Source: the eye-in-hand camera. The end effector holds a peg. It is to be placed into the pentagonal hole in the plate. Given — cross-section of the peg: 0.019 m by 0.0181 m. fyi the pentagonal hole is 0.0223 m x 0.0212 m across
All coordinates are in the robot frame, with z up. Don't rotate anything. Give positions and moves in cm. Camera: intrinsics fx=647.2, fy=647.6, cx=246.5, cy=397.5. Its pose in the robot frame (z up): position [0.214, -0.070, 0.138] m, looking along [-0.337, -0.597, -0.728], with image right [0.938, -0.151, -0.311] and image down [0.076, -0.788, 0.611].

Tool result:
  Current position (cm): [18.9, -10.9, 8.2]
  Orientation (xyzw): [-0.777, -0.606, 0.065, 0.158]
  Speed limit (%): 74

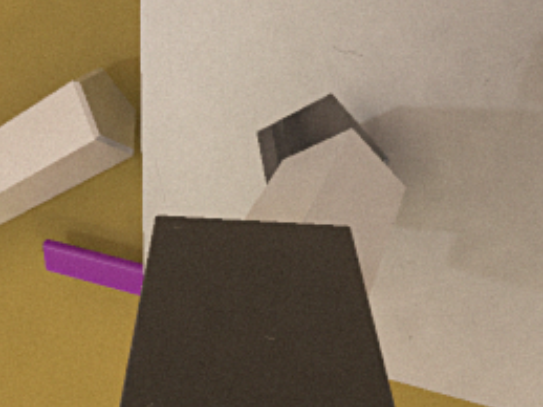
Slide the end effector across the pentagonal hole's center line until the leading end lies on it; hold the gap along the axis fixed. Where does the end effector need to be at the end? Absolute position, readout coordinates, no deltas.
[18.4, -10.8, 8.2]
